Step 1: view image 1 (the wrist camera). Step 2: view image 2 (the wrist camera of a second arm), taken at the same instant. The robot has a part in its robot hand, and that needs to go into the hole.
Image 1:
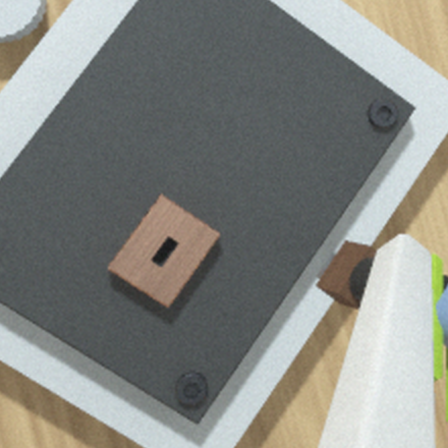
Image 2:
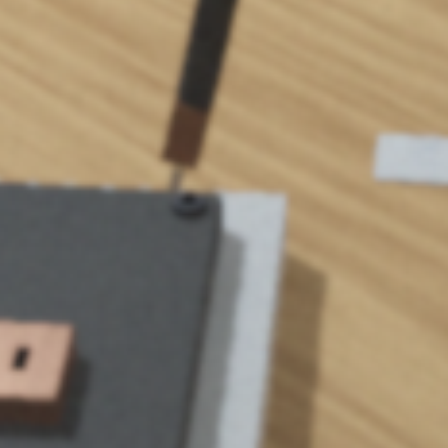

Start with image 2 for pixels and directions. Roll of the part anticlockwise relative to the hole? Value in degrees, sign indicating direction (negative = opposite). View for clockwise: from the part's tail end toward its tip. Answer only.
-2
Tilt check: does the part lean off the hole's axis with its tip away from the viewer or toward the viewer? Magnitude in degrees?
6 degrees toward
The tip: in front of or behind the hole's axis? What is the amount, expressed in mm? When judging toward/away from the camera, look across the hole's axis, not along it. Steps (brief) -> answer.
Tip at (175, 184), hole at (20, 358)
Gap along the axis ≈ 24.0 mm
Pushed straight in, it lands at (181, 302)
Its miss has a component of 41.1 px away from the viewer
Scale that way ≈ 4.15 px/mm
Offset = 41.1 / 4.15 = 9.9 mm
Answer: 9.9 mm behind
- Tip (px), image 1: (328, 267)
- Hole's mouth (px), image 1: (164, 251)
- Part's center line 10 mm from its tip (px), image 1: (352, 274)
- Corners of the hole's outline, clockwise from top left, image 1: (168, 236), (178, 243), (161, 267), (150, 260)
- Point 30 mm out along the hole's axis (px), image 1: (167, 272)
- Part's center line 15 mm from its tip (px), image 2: (195, 98)
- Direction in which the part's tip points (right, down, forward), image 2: [-0.26, 0.80, 0.54]
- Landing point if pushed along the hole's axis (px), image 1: (308, 252)
